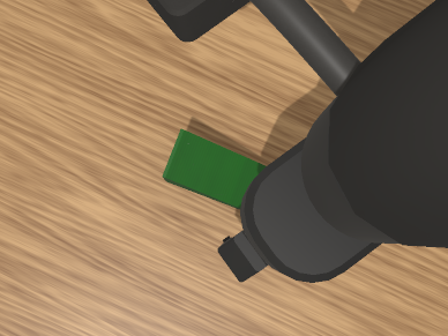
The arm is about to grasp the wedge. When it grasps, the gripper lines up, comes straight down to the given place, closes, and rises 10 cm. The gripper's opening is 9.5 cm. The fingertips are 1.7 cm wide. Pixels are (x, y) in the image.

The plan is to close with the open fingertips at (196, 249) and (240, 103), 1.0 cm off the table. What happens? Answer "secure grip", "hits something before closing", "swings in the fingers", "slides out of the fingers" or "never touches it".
secure grip
